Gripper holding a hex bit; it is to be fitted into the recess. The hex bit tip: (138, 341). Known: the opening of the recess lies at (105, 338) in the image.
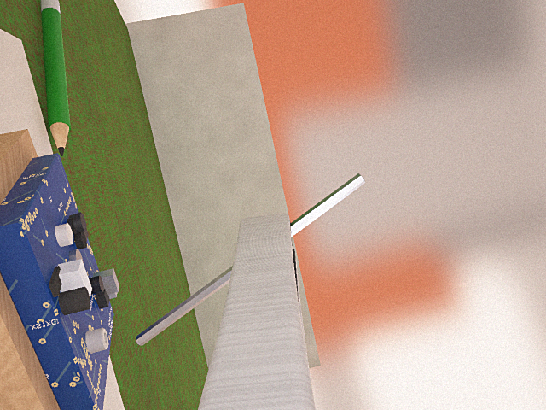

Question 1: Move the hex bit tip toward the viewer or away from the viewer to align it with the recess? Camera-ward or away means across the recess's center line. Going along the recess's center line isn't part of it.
Away
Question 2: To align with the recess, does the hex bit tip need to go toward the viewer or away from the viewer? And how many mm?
Away, 5 mm
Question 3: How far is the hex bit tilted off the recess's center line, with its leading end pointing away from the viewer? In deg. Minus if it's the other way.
16.2
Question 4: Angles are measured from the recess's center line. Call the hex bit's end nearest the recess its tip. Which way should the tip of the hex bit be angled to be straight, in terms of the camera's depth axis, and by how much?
Toward the camera, 16.2°
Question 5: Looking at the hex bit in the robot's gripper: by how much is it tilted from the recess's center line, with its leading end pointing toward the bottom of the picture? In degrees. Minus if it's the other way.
20.8
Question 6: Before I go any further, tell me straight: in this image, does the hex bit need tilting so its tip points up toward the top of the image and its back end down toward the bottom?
Yes
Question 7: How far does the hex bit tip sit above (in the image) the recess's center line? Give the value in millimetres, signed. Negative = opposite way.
-3
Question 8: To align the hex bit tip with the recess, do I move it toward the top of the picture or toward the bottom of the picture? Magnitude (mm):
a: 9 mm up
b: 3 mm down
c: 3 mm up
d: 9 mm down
c
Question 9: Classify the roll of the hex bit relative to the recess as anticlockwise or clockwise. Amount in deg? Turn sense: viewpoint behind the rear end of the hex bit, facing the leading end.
Unclear from this view: somewhere between 17.0 deg clockwise and 24.0 deg anticlockwise. A closer look or another angle would help.
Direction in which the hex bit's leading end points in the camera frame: [-0.80, 0.59, 0.07]
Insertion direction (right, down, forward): [-0.97, 0.22, -0.13]
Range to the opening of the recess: 16.5 cm
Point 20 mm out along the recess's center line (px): (172, 321)
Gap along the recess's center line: 10 mm
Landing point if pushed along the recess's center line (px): (104, 350)
